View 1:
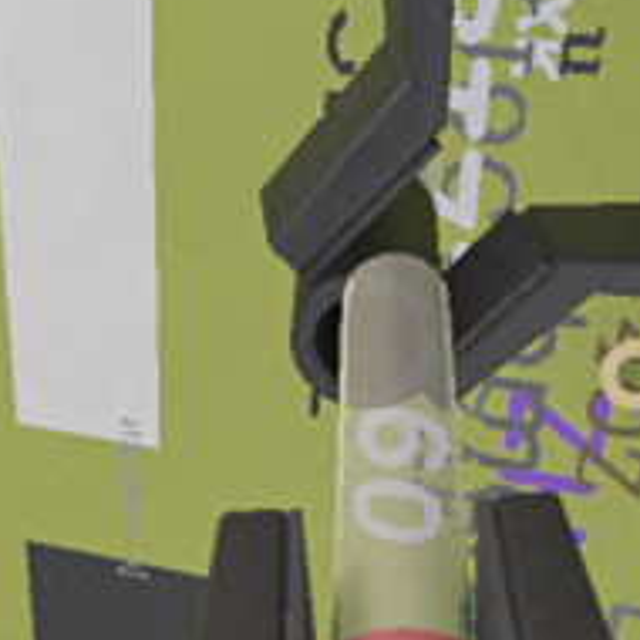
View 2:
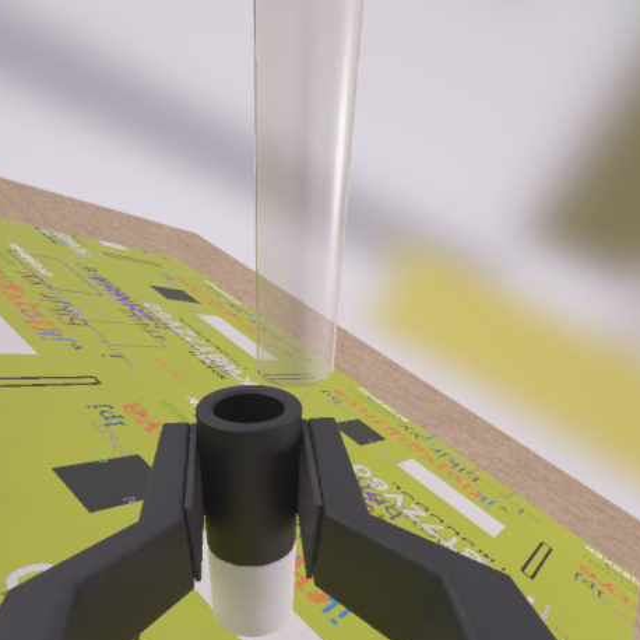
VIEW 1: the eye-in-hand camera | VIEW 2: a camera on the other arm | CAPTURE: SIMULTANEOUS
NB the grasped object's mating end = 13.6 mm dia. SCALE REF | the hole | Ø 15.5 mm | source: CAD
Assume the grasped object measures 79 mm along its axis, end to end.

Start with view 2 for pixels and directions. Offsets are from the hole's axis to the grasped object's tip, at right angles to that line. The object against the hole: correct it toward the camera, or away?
away
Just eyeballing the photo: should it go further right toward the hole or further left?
It should go further left.
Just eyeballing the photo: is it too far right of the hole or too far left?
It's too far right.
